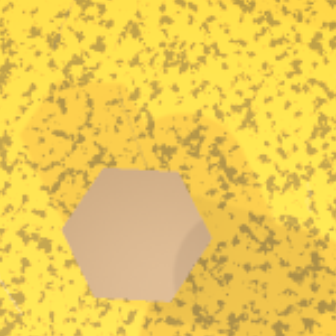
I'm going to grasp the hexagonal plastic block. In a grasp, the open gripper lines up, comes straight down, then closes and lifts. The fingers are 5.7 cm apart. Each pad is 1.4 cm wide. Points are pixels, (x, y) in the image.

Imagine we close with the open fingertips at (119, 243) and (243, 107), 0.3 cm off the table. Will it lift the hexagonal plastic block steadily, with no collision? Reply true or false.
false
